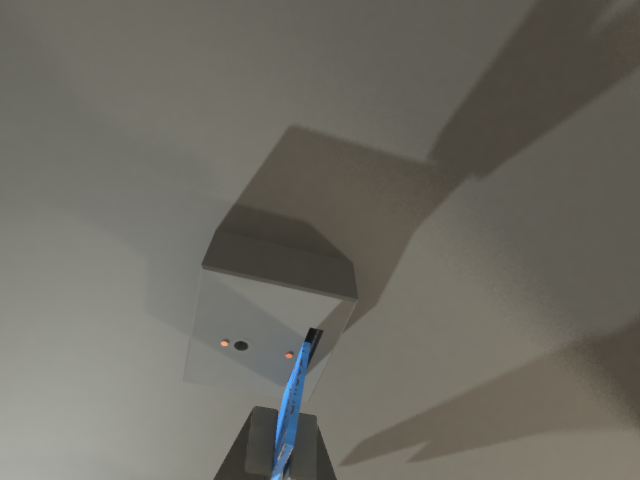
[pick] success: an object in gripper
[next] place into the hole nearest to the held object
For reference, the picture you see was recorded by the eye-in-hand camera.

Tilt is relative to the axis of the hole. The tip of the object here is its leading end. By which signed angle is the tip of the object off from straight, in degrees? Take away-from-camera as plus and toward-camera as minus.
+5°

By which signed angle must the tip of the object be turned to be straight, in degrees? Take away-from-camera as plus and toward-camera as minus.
-5°

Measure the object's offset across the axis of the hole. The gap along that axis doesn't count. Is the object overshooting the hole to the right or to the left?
left

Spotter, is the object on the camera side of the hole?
No

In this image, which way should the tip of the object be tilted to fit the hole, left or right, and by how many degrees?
Left, 7 degrees

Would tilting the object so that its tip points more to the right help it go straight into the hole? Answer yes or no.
no
